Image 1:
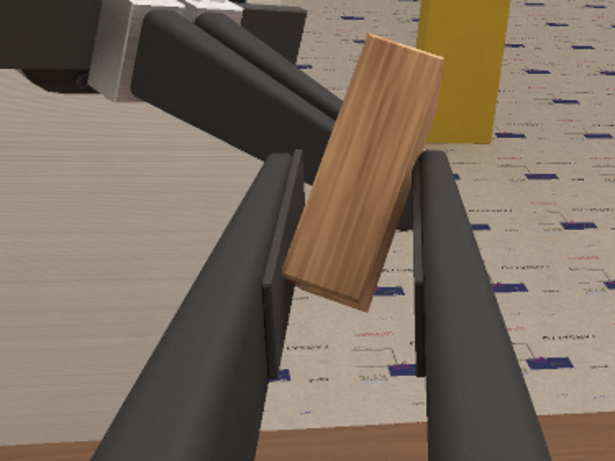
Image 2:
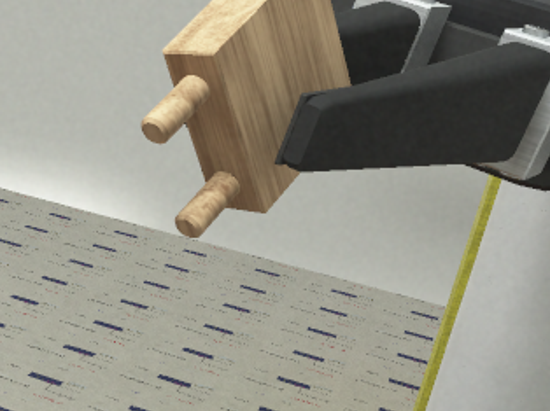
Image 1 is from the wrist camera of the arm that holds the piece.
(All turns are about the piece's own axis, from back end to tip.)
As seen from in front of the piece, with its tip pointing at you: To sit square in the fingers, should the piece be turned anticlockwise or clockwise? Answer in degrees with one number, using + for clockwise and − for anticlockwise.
+20.0
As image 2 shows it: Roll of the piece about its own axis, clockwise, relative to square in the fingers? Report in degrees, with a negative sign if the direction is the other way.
-20.0
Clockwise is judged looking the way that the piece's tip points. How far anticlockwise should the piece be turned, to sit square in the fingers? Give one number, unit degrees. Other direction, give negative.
+20.0
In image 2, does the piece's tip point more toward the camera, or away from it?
Toward
